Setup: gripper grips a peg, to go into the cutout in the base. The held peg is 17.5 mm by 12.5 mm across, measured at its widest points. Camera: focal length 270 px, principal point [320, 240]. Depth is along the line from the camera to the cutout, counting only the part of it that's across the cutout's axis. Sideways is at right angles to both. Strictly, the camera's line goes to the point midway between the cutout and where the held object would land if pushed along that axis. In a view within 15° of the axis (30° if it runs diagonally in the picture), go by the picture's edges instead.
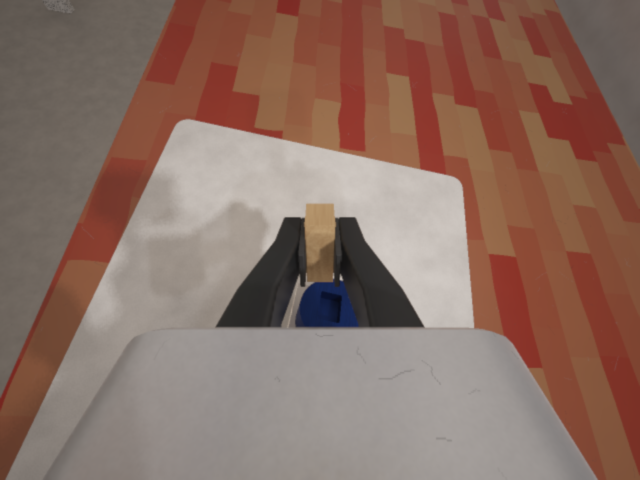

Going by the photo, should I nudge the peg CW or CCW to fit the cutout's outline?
Nudge it 7° CW.
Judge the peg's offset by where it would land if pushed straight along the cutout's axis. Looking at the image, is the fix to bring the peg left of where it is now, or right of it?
The fix is to bring it right.
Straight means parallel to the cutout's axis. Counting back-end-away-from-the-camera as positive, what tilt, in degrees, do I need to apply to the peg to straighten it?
-9 degrees
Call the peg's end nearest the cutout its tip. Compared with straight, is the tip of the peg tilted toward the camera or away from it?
The tip is tilted 9° toward the camera.
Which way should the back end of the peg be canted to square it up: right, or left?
It should be canted right.
